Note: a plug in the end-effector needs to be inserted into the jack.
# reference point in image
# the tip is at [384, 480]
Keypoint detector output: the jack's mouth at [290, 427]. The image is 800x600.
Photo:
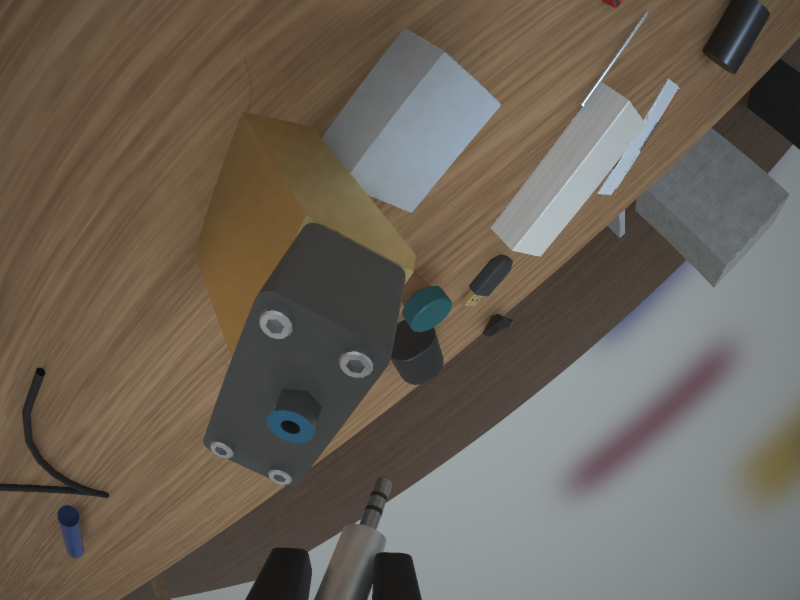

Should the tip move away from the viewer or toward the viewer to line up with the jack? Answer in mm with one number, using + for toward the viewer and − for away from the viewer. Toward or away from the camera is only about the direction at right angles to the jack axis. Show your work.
Tip at [384, 480], jack at [290, 427]
Gap along the axis ≈ 3.2 mm
Pushed straight in, it lands at [386, 468]
Its miss has a component of 15.6 px away from the viewer
Scale that way ≈ 2.82 px/mm
Offset = 15.6 / 2.82 = 5.5 mm
Answer: 5.5
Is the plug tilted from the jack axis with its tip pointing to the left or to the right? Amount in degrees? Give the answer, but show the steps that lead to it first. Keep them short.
Tip at [384, 480]
20 mm back along its center line: [354, 562]
If it were straight, that would be at [370, 566]
The difference has a component of 16.4 px to the left
At about 5.49 px/mm, that's 16.4 / 5.49 = 3.0 mm
Its rear end leans asin(3.0 / 20) = 9° that way, so its tip points to the right
Answer: Right, 9 degrees
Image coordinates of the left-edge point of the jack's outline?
[280, 424]
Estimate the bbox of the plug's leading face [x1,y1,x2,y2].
[379, 476, 390, 483]
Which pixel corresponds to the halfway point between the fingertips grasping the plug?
[342, 563]
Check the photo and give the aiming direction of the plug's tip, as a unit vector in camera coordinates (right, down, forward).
[0.25, -0.50, 0.83]
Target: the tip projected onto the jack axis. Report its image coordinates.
[286, 439]
